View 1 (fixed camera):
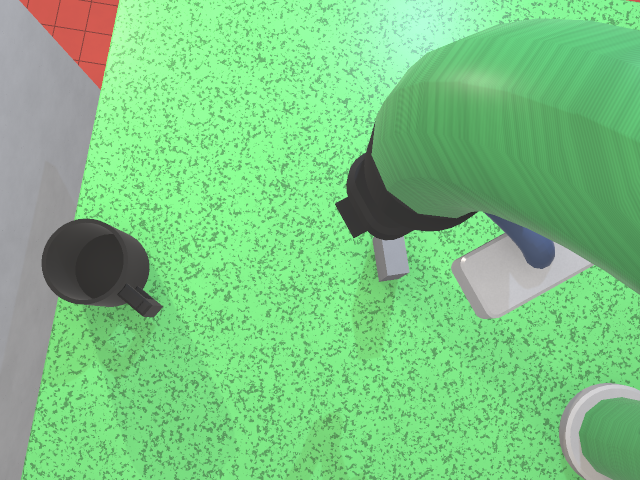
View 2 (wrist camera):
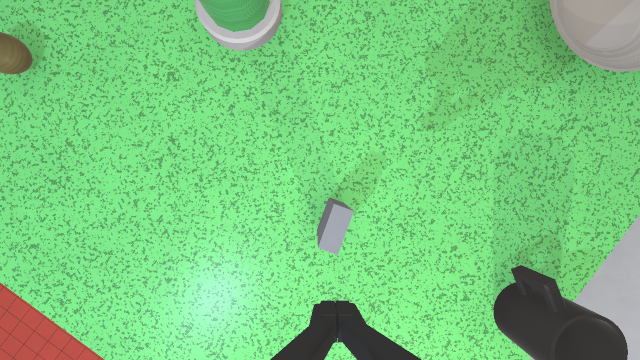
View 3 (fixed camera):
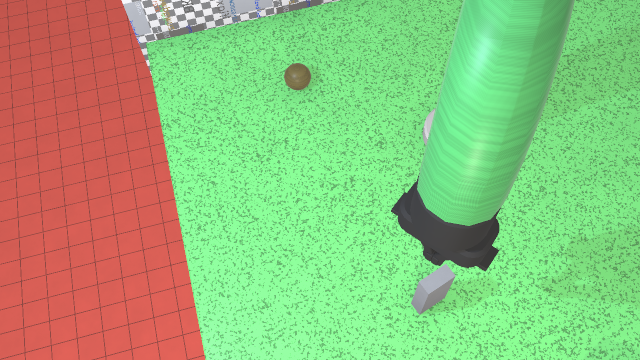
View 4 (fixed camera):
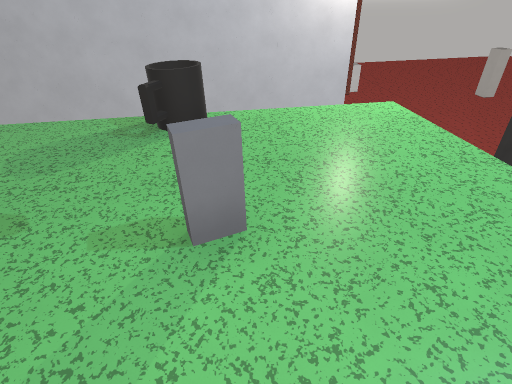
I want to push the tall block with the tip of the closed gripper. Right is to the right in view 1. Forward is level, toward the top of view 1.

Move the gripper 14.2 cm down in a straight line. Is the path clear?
No.
